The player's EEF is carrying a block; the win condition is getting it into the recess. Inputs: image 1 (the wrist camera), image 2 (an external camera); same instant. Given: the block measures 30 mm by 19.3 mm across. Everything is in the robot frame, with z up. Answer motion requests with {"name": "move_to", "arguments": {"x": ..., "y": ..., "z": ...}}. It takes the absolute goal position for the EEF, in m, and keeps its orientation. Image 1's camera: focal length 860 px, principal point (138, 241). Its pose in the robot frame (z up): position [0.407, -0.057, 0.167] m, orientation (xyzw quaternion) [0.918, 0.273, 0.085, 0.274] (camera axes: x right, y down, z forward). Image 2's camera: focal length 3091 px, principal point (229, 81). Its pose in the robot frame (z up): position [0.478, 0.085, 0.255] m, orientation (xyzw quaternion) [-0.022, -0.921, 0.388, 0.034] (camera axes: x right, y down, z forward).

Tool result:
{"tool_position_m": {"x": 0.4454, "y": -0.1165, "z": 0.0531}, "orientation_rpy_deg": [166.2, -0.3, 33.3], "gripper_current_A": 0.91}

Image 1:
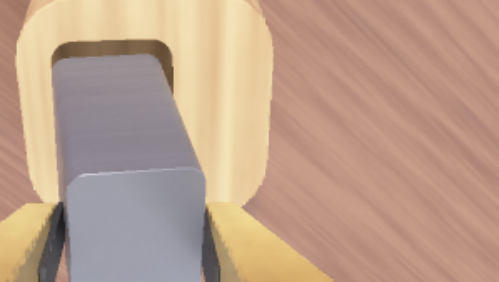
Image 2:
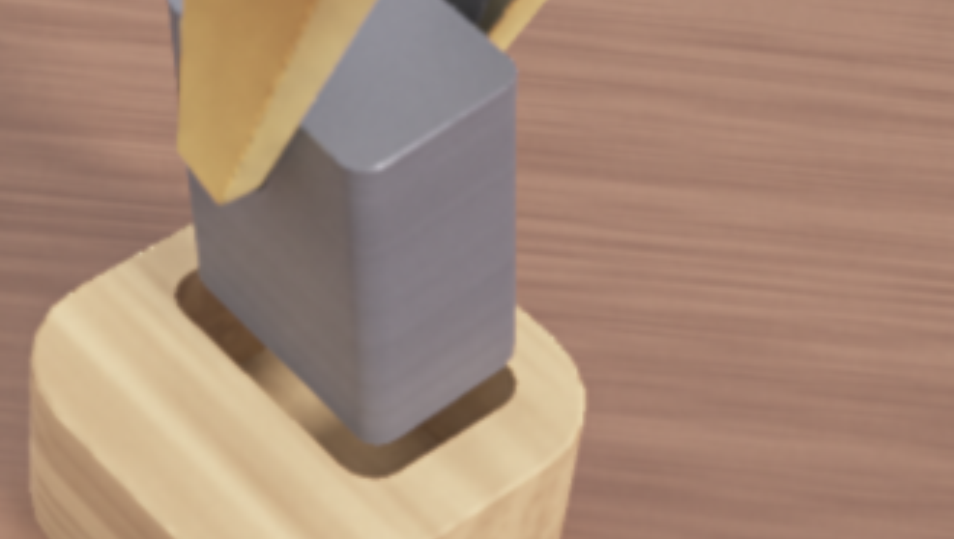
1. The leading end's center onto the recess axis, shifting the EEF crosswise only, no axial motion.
{"name": "move_to", "arguments": {"x": 0.4463, "y": -0.1156, "z": 0.0531}}
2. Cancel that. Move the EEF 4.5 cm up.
{"name": "move_to", "arguments": {"x": 0.4454, "y": -0.1165, "z": 0.0981}}
